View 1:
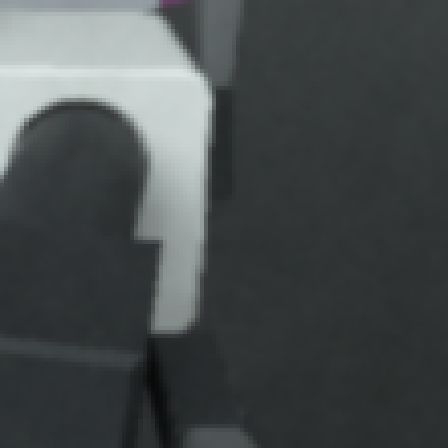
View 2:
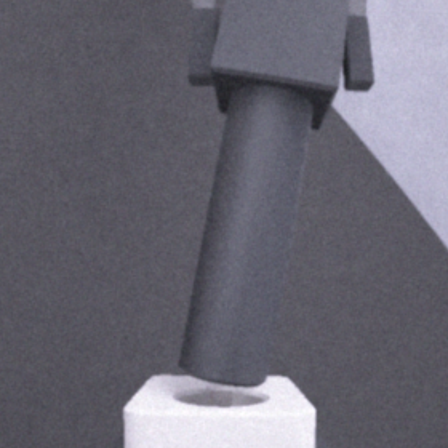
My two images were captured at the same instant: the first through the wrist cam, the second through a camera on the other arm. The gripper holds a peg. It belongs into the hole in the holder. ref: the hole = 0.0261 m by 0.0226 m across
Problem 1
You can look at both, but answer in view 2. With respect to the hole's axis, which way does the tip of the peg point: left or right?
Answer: Left
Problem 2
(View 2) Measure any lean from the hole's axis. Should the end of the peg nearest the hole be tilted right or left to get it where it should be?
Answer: right
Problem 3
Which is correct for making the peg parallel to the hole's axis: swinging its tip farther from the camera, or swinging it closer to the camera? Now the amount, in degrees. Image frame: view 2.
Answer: Closer, 1°
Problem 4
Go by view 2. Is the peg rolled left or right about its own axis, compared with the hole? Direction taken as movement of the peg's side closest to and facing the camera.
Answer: Left
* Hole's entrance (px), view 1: [79, 164]
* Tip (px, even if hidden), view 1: [81, 170]
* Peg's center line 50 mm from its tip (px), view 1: [38, 277]
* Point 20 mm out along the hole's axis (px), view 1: [87, 202]
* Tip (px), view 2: [221, 377]
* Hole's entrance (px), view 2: [221, 397]
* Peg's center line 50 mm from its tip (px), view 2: [257, 183]
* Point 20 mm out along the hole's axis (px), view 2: [221, 318]
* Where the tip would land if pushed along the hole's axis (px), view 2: [221, 397]
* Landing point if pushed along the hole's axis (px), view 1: [79, 161]
